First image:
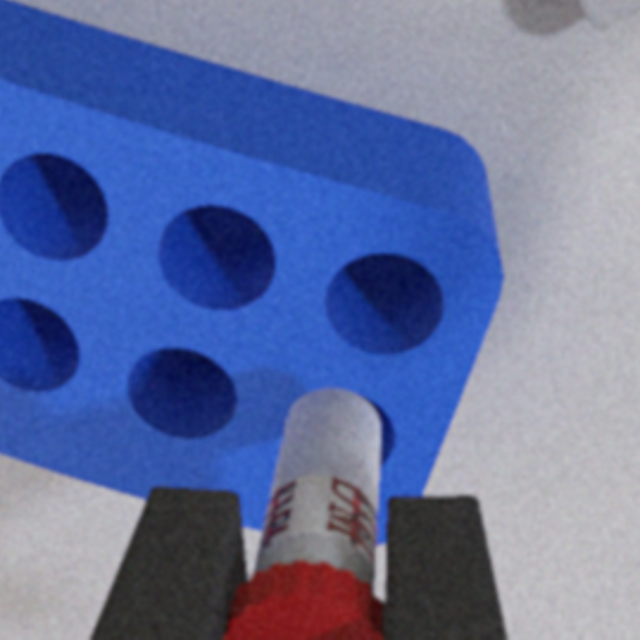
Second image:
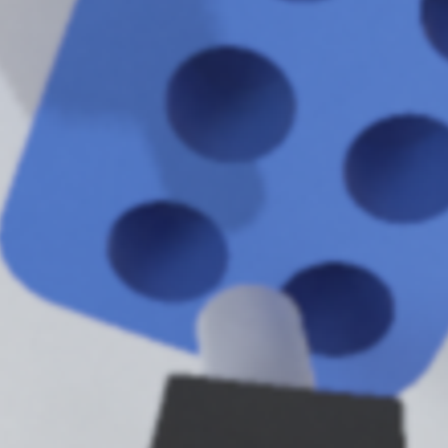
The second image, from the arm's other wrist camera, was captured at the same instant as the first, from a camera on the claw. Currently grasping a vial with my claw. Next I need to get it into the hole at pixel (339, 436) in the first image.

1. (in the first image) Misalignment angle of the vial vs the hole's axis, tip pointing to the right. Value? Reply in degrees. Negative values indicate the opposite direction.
+1
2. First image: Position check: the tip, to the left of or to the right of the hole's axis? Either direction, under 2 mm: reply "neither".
neither
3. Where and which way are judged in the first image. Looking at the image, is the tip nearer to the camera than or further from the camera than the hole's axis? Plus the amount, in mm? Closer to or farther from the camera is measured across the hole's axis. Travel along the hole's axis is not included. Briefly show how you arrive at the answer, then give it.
The first image: tip at (333, 426), hole at (339, 436)
The second image: tip at (247, 321), hole at (167, 253)
Let g be the gap along the axis, d the offset away from the first image's camera, and s the offset to the right in the first image
s ≈ -0.9 mm
In the first image it looks -1.2 mm out along the axis: 0.6 g + 0.8 d = -1.2
In the second image it looks 10.1 mm across the axis (right is positive): -1.0 d + 0.03 s = 10.1
Solving: g = 11.5 mm, d = -10.1 mm
=> Nearer, 10.1 mm
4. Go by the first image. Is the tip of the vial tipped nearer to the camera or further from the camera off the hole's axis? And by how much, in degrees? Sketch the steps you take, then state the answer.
Tip at (333, 426)
30 mm back along its center line: (315, 567)
If it were straight, that would be at (317, 602)
The difference has a component of 32.7 px nearer to the camera
At about 7.22 px/mm, that's 32.7 / 7.22 = 4.5 mm
Its back end leans asin(4.5 / 30) = 9° that way, so its tip points further from the camera
=> Further, 9°
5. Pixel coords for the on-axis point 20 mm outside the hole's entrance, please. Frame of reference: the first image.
(331, 535)
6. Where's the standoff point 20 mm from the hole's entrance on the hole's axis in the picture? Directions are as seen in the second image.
(146, 356)
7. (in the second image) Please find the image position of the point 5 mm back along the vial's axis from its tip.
(252, 349)
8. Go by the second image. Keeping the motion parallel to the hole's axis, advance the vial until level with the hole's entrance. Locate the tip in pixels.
(253, 263)
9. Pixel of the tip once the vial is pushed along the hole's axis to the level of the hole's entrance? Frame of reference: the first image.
(338, 373)
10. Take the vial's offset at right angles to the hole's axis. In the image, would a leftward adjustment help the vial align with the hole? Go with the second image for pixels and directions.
Yes
